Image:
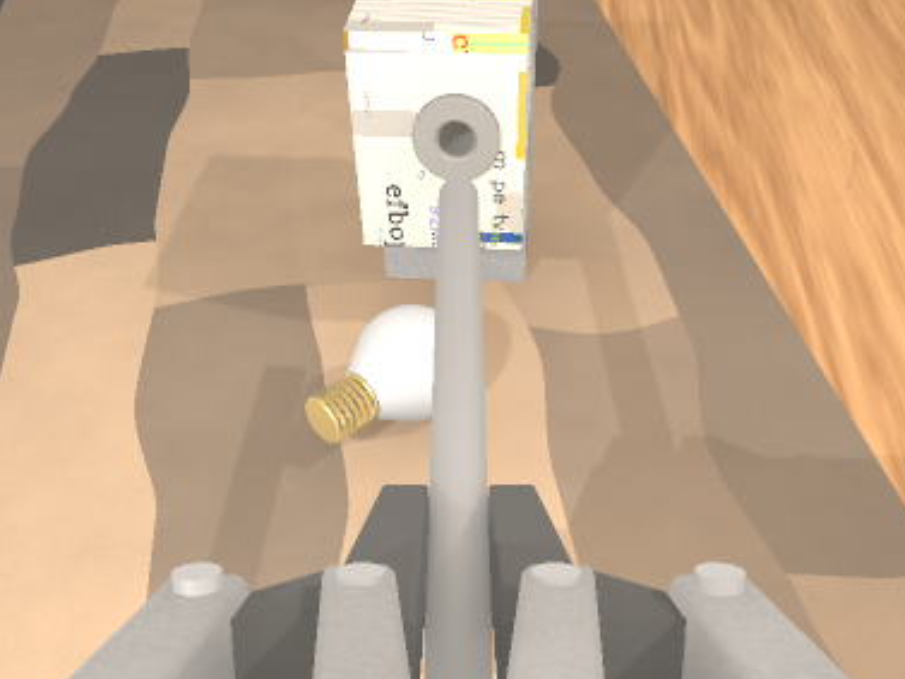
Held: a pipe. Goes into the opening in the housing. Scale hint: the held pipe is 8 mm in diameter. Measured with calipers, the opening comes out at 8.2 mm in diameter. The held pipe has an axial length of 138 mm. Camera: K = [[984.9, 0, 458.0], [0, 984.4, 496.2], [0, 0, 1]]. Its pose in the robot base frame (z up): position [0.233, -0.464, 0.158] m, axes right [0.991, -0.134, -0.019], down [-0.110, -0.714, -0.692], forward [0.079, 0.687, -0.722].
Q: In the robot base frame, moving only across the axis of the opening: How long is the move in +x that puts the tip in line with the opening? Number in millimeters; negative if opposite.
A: -2.7
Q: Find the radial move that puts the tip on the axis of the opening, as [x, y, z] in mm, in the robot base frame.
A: [-2.7, 0.6, -0.6]
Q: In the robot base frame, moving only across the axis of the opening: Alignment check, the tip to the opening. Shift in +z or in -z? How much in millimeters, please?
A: -z, 0.6 mm
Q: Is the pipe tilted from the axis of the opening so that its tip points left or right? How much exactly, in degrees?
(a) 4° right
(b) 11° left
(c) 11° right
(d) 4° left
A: d
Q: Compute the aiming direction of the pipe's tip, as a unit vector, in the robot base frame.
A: [0.13, 0.99, -0.06]
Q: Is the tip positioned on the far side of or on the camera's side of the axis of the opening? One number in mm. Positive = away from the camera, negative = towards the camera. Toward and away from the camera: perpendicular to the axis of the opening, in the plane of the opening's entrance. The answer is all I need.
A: -1.1
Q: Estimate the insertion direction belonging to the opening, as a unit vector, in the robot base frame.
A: [0.22, 0.98, 0.00]
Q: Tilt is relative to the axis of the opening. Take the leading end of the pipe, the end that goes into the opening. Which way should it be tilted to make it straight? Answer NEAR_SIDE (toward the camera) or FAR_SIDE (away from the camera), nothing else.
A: NEAR_SIDE
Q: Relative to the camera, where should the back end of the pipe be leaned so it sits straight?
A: Away from the camera
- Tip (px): (458, 195)
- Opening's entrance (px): (455, 141)
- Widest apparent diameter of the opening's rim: 38 px
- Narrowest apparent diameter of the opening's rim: 35 px
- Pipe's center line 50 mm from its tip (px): (458, 334)
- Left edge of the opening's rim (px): (437, 137)
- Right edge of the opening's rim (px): (474, 145)
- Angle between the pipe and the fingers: 26°
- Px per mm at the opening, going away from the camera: 4.3
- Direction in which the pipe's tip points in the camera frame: [0.00, -0.68, 0.73]
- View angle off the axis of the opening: 27°
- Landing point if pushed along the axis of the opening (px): (468, 139)
